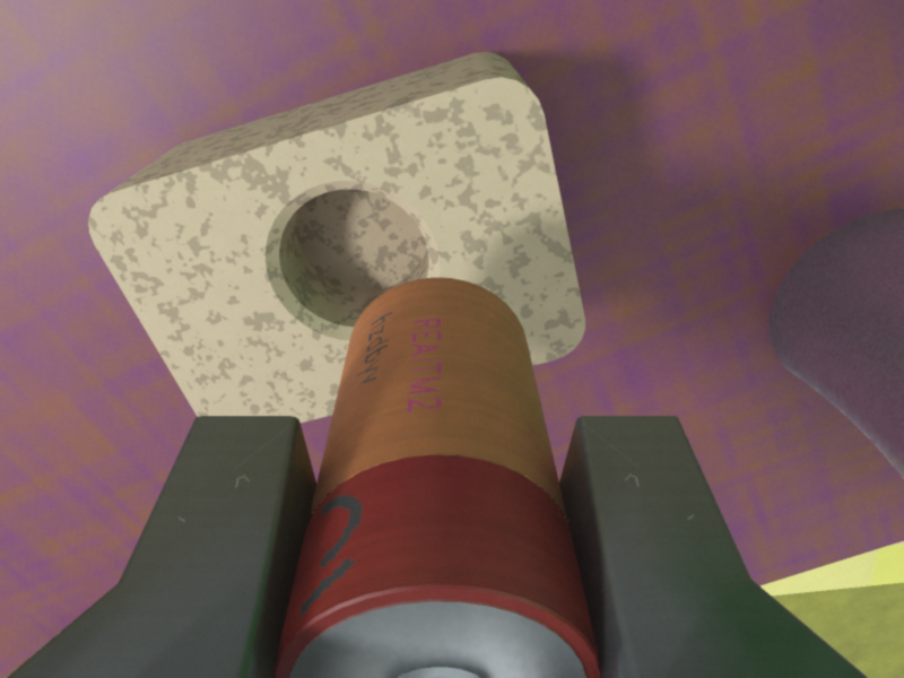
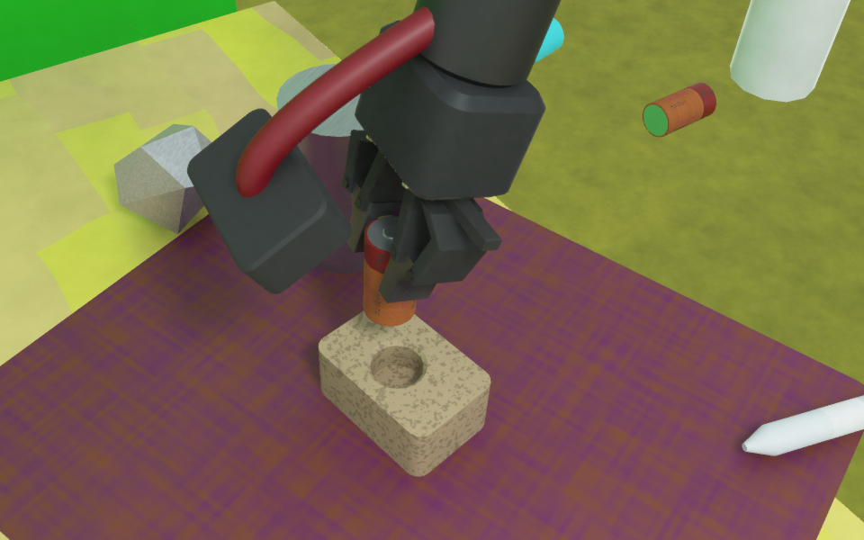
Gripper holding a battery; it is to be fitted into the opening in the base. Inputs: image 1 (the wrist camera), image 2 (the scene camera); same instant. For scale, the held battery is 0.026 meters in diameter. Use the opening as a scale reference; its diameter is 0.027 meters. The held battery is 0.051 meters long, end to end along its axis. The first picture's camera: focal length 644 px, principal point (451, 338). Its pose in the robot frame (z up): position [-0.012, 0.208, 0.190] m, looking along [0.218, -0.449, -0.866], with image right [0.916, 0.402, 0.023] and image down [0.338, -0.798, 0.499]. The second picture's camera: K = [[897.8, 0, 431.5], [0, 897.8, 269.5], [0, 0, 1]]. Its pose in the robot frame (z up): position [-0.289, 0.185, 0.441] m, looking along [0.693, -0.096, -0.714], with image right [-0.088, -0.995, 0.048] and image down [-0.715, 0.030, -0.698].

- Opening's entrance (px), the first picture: (353, 266)
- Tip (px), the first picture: (438, 357)
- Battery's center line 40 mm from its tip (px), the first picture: (438, 590)
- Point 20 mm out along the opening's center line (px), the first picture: (338, 319)
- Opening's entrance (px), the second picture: (397, 363)
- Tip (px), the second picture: (389, 307)
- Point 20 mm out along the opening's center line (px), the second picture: (397, 338)
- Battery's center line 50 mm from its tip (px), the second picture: (392, 233)
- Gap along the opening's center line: 26 mm
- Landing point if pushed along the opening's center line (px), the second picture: (388, 341)
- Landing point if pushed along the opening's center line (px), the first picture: (437, 280)

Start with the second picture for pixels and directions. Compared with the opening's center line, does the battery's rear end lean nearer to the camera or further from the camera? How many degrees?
0°

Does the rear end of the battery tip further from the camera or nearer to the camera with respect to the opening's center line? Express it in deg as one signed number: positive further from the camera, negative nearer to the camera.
0

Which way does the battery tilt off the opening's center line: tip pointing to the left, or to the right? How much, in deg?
Left, 1°

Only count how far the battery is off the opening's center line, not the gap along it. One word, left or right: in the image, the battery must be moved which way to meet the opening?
right

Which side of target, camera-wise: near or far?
Far.
